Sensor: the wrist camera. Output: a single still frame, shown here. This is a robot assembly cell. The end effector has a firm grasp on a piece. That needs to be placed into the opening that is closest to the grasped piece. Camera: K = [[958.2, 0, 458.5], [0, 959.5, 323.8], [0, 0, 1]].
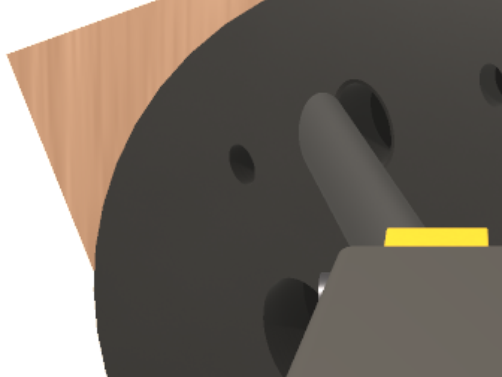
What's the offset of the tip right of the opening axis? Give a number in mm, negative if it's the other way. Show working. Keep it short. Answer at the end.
Tip at (324, 136), opening at (363, 126)
Gap along the axis ≈ 15.5 mm
Pushed straight in, it lands at (342, 130)
Its miss has a component of 21.5 px left
Scale that way ≈ 4.13 px/mm
Offset = 21.5 / 4.13 = 5.2 mm
Answer: -5.2

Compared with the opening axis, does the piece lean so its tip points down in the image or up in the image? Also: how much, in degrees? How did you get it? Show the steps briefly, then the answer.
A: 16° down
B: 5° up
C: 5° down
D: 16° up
Tip at (324, 136)
30 mm back along its center line: (358, 192)
If it were straight, that would be at (281, 150)
The difference has a component of 43.8 px down in the image
At about 5.19 px/mm, that's 43.8 / 5.19 = 8.4 mm
Its tail end leans asin(8.4 / 30) = 16° that way, so its tip points up in the image
Answer: D

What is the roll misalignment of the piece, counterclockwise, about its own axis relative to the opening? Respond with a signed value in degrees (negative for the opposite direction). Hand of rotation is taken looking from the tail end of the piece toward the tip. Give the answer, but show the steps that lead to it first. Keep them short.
Across its tip, its midline runs from (299, 139) to (349, 133)
Matched to the opening, that would run from (300, 146) to (348, 126)
So it's rolled about 15° clockwise
Answer: -15

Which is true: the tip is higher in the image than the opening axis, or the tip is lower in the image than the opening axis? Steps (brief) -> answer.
Tip at (324, 136), opening at (363, 126)
Gap along the axis ≈ 15.5 mm
Pushed straight in, it lands at (342, 130)
Its miss has a component of 4.3 px down in the image
Scale that way ≈ 4.32 px/mm
Offset = 4.3 / 4.32 = 1.0 mm
Answer: lower
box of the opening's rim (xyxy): [337, 83, 390, 168]
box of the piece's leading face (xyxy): [298, 92, 349, 178]
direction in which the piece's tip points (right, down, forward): [-0.33, -0.52, 0.79]
